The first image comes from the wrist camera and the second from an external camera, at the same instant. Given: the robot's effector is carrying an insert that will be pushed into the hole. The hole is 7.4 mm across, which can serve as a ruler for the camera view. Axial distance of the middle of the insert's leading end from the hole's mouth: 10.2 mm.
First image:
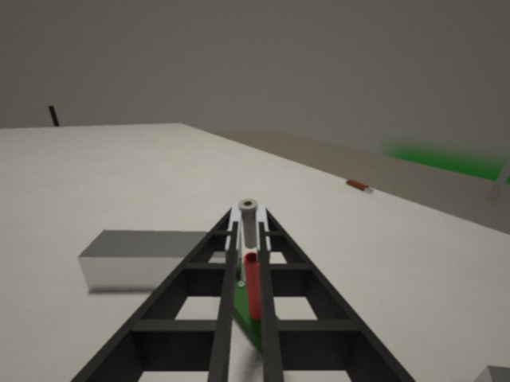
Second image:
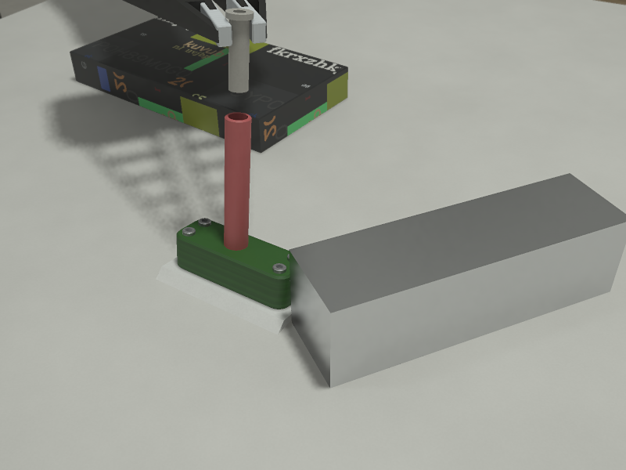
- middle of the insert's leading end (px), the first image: [250, 244]
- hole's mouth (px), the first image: [251, 257]
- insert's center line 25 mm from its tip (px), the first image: [248, 207]
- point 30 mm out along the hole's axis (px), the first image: [248, 215]
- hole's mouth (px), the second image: [238, 116]
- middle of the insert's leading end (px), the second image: [238, 89]
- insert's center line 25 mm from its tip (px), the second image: [239, 18]
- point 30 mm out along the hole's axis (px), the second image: [239, 34]
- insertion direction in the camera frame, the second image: [-0.07, 0.86, 0.50]
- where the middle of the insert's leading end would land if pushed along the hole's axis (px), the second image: [237, 116]
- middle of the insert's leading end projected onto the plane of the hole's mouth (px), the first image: [251, 257]
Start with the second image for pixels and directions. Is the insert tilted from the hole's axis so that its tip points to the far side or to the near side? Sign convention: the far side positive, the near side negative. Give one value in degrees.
0
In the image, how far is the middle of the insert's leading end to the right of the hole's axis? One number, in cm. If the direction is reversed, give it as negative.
-0.01
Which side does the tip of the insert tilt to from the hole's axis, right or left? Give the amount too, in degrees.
0°
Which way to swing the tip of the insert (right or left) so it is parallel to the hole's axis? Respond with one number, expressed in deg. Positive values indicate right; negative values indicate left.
0
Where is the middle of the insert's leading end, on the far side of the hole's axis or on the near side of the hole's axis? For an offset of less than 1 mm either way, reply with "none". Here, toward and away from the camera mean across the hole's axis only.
none
